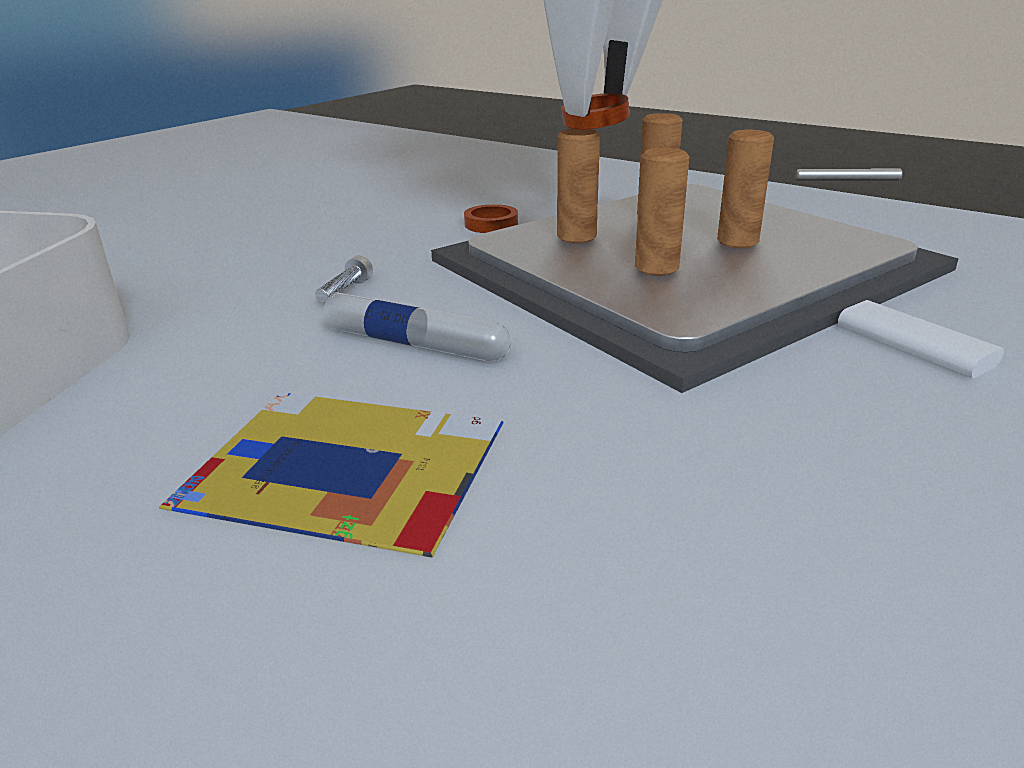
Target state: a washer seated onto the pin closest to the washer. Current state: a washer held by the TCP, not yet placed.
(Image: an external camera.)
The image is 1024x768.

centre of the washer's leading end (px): (596, 119)
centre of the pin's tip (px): (578, 131)
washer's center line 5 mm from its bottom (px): (595, 107)
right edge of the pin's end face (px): (596, 131)
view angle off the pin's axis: 79°
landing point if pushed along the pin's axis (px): (596, 129)

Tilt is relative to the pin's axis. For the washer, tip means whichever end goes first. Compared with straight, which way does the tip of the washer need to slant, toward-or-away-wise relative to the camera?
Toward the camera

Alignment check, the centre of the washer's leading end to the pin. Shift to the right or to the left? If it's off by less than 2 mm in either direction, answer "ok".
left

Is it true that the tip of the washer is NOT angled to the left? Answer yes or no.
yes

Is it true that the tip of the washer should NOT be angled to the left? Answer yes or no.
no

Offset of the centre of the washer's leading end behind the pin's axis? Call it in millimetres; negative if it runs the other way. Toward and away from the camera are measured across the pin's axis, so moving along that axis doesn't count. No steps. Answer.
5.4
